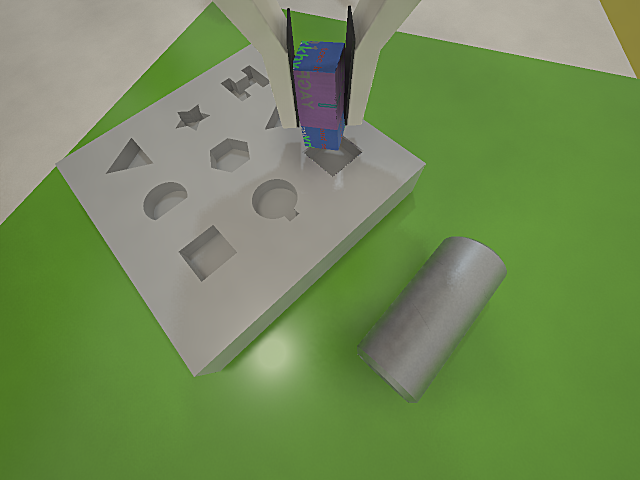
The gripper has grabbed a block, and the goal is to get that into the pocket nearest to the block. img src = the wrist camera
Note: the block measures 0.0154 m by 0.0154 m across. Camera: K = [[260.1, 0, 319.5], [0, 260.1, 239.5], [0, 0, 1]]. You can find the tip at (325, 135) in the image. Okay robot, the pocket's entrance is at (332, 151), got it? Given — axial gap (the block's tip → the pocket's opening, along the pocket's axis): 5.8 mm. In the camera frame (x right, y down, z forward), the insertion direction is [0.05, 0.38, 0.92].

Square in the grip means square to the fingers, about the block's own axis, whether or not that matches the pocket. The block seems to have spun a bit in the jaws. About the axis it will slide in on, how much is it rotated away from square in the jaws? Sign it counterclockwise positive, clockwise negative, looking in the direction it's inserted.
-16°

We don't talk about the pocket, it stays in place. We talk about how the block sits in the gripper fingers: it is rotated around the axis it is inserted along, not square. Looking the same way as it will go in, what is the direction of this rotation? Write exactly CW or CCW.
CW

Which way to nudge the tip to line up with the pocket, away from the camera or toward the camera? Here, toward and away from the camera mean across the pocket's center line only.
toward

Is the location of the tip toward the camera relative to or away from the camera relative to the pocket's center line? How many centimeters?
away, 0.42 cm

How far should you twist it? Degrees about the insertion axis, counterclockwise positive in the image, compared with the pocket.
-32

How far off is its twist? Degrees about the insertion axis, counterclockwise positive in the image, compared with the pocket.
+32

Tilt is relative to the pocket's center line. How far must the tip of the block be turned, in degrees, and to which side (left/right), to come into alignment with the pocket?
3 degrees, left

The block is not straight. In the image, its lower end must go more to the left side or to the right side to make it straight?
left

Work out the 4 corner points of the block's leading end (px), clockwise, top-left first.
(313, 121), (345, 125), (338, 150), (305, 146)

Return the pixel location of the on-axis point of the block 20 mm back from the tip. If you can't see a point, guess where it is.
(321, 96)

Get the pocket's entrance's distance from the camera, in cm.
13.0 cm

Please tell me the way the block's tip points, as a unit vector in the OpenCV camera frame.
[0.10, 0.39, 0.91]

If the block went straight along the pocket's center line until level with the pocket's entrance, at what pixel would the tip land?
(325, 144)

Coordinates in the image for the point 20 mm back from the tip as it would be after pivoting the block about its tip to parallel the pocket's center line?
(324, 97)
